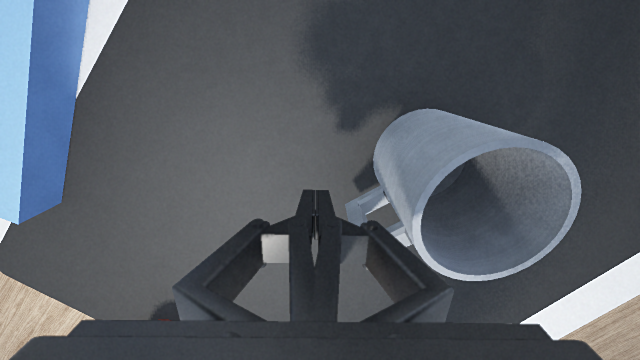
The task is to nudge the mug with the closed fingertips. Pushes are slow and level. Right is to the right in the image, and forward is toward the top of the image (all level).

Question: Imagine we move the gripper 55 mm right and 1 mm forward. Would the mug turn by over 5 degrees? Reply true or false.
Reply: false

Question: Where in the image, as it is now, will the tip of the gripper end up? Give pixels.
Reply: (421, 199)

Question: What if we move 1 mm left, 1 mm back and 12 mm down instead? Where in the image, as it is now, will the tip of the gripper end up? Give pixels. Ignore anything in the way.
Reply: (313, 193)

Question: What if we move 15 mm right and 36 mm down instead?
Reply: (339, 175)

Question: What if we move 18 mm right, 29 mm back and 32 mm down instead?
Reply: (342, 218)

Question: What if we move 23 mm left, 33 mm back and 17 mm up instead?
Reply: (269, 275)

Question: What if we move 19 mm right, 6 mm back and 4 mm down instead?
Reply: (351, 207)

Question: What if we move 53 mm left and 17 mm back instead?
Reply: (218, 229)

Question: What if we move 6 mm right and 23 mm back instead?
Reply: (326, 237)

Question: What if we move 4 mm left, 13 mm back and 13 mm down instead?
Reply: (309, 210)
